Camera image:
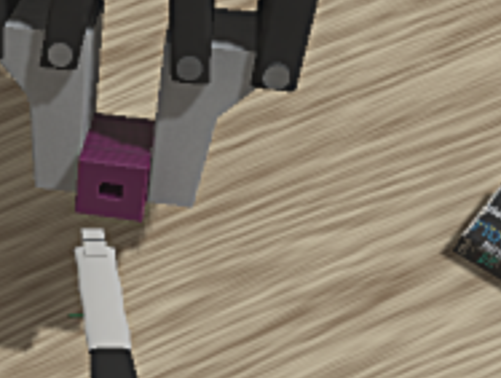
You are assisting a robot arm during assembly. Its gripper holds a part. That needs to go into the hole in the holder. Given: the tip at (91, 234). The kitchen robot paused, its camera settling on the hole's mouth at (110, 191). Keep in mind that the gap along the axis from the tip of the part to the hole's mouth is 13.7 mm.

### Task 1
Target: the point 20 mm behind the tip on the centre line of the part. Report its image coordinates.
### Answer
(104, 312)
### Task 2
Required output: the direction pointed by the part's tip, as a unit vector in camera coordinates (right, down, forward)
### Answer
[-0.02, -0.59, 0.80]
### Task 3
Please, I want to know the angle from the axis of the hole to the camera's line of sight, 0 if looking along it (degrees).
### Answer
28
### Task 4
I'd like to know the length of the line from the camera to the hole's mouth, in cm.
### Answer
18.6 cm
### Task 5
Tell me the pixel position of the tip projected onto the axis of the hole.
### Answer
(101, 226)
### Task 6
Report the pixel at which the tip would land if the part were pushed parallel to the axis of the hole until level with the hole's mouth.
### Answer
(101, 199)
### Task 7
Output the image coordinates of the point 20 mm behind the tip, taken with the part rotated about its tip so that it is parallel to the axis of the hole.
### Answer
(75, 295)
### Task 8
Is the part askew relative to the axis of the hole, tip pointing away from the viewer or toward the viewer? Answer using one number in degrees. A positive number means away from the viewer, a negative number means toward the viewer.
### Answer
-7
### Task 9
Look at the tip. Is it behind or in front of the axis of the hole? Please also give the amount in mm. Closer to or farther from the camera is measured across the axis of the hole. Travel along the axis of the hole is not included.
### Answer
2.1 mm behind
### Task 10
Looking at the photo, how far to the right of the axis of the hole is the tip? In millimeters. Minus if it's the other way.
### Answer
-1.2
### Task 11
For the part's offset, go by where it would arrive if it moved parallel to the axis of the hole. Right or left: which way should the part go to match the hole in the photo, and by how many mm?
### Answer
Right, 1.2 mm
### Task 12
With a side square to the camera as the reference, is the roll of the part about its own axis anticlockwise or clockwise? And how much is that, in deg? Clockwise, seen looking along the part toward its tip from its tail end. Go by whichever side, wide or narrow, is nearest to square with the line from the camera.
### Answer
Unclear from this view: somewhere between 18 degrees clockwise and 17 degrees anticlockwise. A closer look or another angle would help.
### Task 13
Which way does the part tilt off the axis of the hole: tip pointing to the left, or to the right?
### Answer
left
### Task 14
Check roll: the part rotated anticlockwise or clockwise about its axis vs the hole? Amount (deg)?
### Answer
Hard to tell from this view: probably between 26 degrees clockwise and 10 degrees anticlockwise. I'd look again from closer, or from another side.
